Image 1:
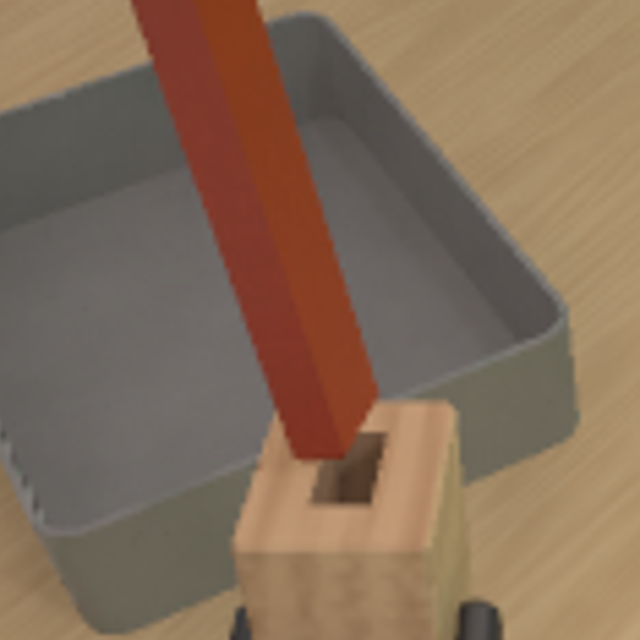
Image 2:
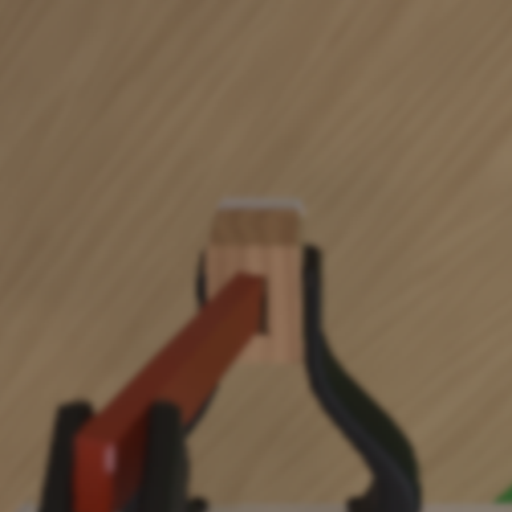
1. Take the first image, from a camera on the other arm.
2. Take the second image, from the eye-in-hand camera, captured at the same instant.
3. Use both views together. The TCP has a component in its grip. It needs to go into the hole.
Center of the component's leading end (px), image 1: (340, 433)
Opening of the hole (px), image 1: (348, 468)
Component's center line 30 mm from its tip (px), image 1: (200, 12)
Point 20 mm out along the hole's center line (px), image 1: (309, 214)
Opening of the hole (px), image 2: (253, 306)
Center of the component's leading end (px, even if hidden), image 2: (248, 300)
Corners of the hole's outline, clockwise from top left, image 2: (237, 276), (267, 276), (269, 335), (240, 335)
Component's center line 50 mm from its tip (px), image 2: (141, 424)
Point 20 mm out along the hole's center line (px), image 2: (245, 359)
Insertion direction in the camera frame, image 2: [-0.01, -0.44, 0.90]
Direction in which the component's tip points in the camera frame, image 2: [0.16, -0.36, 0.92]
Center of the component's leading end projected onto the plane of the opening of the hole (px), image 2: (249, 296)
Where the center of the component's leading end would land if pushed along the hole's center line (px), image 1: (343, 456)

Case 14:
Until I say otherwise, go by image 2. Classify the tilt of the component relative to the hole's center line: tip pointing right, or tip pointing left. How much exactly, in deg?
Right, 11 degrees

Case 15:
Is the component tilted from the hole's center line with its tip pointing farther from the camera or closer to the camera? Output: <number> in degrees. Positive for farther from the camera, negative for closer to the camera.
3

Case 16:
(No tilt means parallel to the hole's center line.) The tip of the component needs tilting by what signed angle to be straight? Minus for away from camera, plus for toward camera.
+3°

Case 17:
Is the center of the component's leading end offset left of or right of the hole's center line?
Left

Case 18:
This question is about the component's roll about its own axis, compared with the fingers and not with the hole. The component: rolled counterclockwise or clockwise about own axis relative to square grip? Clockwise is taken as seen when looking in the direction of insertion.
Clockwise

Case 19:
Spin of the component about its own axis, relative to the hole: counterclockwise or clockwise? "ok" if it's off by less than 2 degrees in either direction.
Clockwise

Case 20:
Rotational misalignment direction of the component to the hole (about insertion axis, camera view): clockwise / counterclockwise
clockwise

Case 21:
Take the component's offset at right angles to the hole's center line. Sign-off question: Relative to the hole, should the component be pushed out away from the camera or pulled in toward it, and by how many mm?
Out away from the camera, 1.5 mm

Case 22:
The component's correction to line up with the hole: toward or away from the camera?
Away
